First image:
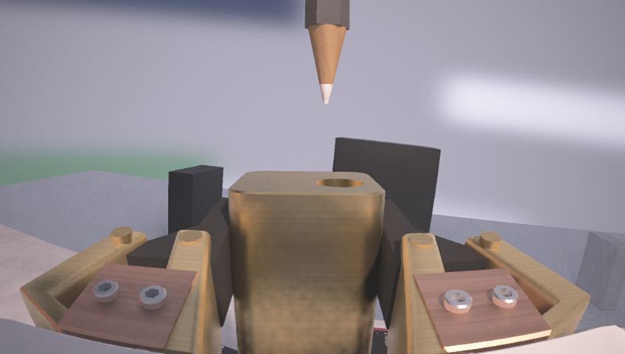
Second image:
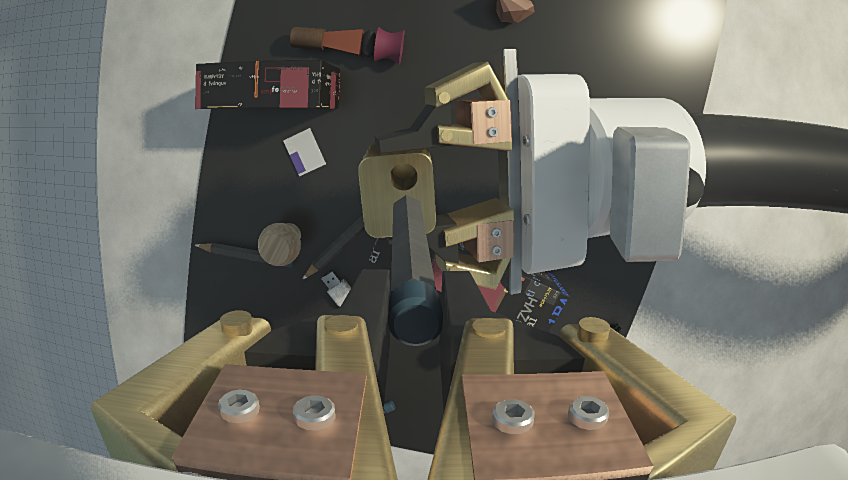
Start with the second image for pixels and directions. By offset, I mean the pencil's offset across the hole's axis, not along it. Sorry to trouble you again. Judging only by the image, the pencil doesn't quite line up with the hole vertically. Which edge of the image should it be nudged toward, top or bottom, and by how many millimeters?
Top, 3.6 mm
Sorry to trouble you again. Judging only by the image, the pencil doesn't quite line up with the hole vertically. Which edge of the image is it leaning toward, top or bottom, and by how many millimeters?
Bottom, 3.6 mm
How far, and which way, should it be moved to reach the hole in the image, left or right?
1.1 mm left
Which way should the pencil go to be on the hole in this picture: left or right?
left
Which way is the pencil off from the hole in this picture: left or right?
right
